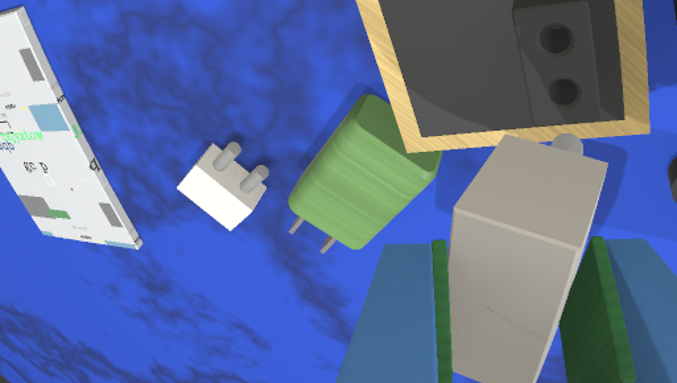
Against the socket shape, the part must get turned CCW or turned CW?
CCW
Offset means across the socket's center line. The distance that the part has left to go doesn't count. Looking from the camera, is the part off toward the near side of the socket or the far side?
Far side
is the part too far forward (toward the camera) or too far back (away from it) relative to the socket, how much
too far back, 0.7 mm
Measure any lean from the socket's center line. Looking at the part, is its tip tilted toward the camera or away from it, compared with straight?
away
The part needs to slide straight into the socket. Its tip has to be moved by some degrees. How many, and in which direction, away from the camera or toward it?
9 degrees, toward the camera.
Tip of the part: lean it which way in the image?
Left
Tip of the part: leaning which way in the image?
Right
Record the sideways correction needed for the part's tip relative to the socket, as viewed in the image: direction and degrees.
Left, 12°
